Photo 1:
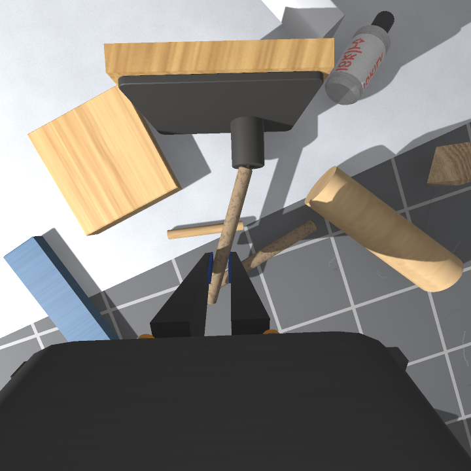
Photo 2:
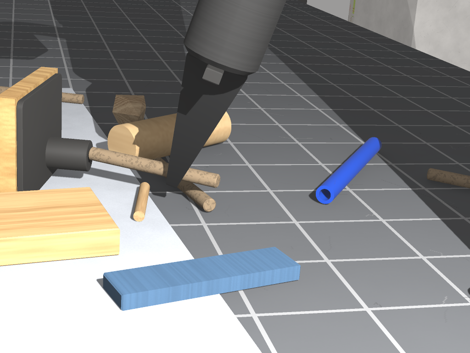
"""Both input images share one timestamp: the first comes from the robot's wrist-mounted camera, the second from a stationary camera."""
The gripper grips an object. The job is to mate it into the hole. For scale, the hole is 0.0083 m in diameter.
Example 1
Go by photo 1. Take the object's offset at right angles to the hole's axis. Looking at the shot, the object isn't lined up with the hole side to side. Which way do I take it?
Right
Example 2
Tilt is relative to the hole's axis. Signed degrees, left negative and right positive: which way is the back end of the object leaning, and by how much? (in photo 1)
-17°
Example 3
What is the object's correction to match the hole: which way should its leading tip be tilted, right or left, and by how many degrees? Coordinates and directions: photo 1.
Left, 17 degrees
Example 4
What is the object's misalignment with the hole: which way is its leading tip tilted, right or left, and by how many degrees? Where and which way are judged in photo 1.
Right, 17 degrees
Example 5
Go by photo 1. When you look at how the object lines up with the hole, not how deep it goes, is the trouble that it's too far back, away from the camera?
No
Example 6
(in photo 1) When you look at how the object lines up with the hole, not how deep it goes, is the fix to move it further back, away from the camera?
Yes
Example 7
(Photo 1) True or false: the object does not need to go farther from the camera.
False
